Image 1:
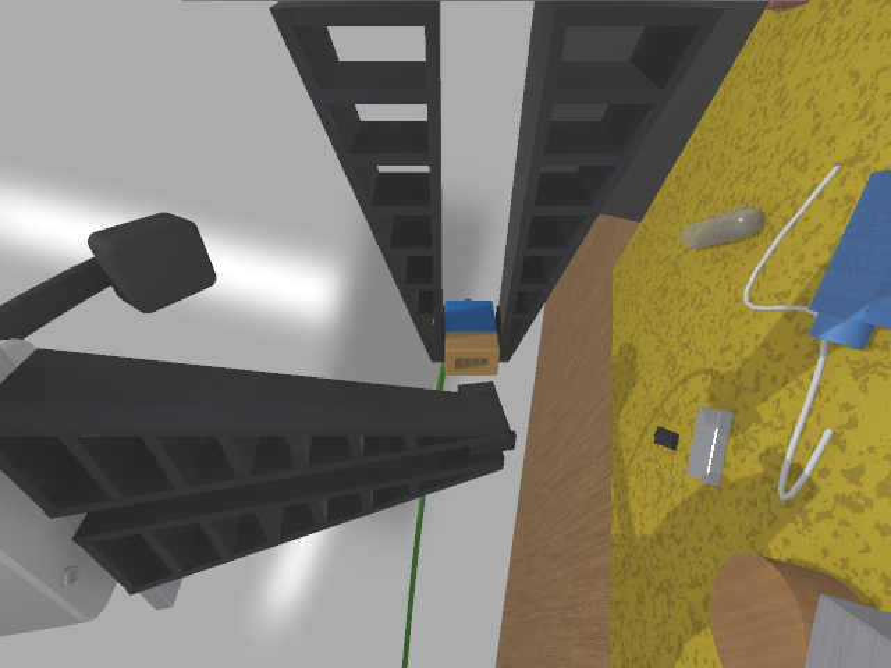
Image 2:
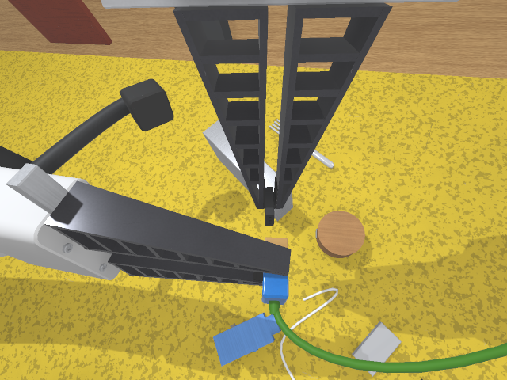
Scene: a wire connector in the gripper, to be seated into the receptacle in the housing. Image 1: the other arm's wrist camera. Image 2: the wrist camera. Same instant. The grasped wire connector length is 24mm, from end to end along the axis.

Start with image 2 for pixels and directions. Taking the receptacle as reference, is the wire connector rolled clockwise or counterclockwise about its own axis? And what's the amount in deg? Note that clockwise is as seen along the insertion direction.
0 deg

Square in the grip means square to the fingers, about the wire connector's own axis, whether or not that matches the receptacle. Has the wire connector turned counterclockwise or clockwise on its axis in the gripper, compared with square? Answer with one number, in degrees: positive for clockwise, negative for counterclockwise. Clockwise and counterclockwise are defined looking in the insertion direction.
0

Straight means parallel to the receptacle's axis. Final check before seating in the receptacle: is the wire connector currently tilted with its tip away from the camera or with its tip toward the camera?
It is tilted with its tip 9° toward the camera.

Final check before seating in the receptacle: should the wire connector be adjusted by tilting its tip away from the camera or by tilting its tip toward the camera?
It should be adjusted by tilting its tip 9° away from the camera.
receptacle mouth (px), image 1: (471, 363)
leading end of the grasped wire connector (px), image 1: (474, 388)
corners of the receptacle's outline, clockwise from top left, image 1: (455, 358), (489, 358), (488, 369), (454, 369)
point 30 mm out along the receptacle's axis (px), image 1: (476, 432)
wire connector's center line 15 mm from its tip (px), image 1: (485, 422)
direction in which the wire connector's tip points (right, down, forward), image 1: [-0.15, -0.58, 0.80]
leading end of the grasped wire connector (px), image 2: (269, 220)
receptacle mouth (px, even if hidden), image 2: (275, 243)
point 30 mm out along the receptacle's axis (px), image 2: (276, 201)
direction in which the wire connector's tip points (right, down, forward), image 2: [0.00, 0.72, -0.69]
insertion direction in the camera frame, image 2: [-0.07, 0.82, -0.57]
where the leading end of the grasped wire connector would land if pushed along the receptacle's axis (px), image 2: (269, 243)
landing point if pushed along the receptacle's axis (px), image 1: (472, 356)
